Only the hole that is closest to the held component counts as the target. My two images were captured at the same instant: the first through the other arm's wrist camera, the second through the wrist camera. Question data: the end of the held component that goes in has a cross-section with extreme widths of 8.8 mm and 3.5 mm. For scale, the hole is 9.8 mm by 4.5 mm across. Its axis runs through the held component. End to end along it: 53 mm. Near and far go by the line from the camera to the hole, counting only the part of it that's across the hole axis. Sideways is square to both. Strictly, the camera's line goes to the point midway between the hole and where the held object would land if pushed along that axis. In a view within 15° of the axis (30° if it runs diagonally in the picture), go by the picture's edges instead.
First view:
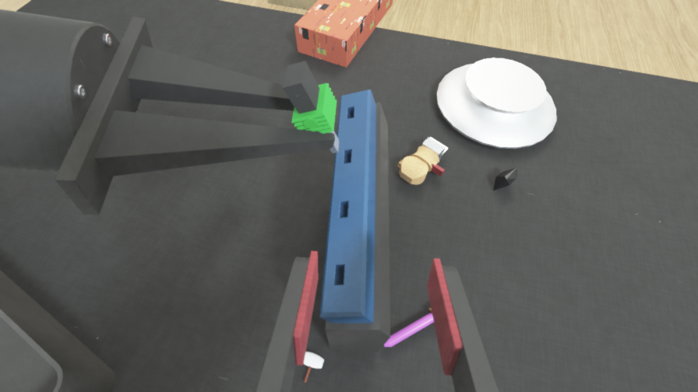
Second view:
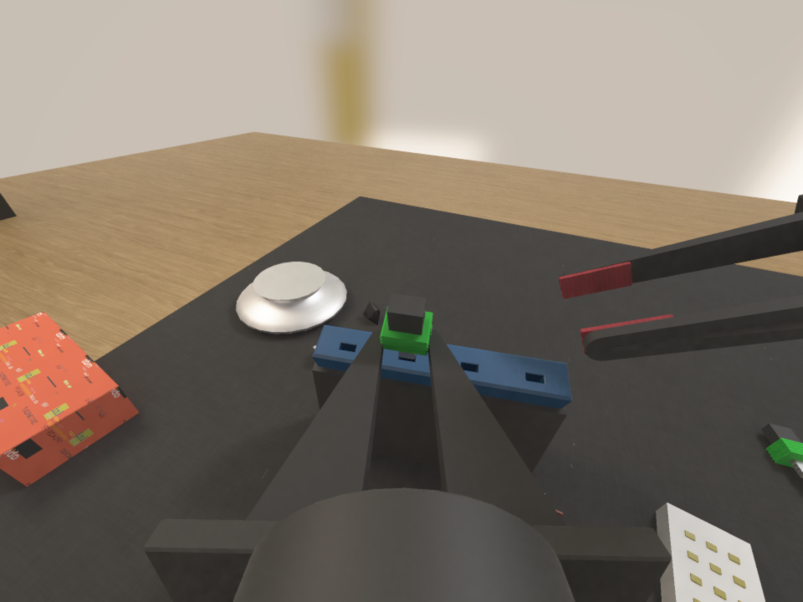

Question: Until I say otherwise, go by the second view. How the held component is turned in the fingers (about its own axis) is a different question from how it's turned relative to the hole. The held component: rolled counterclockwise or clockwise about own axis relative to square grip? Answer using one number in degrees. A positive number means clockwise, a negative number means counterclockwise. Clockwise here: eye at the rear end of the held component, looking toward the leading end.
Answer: +10
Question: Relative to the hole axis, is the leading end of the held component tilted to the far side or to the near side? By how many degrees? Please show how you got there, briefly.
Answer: If it were straight, the held component would be seen about 23° from end-on
It's seen about 23° from end-on
Its rear end leans 23 - 23 = 0°
So: 0 degrees
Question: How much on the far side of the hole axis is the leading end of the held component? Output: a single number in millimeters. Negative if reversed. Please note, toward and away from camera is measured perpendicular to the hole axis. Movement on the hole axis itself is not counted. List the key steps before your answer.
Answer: The second view: leading end at [407, 355], hole at [407, 356]
The first view: leading end at [336, 147], hole at [347, 156]
Let g be the gap along the axis, d the offset away from the second view's camera, and s the offset to the right in the second view
s ≈ 0.1 mm
In the second view it looks 0.6 mm out along the axis: 0.4 g + 0.92 d = 0.6
In the first view it looks 7.0 mm out along the axis: 0.68 g - 0.18 d - 0.71 s = 7.0
Solving: g = 9.5 mm, d = -3.5 mm
So: -3.5
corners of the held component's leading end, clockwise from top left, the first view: [334, 143], [339, 142], [338, 152], [333, 153]
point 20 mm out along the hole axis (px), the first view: [335, 133]
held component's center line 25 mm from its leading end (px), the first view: [318, 117]
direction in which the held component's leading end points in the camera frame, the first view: [0.32, 0.50, 0.80]
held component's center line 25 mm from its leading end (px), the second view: [407, 335]
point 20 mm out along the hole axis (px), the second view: [407, 341]
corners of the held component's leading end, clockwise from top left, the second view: [401, 352], [414, 354], [413, 359], [400, 357]
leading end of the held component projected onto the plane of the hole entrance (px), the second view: [407, 362]
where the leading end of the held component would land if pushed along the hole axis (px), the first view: [341, 157]
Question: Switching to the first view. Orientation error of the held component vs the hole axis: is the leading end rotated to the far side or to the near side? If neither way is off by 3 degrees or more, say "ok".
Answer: ok
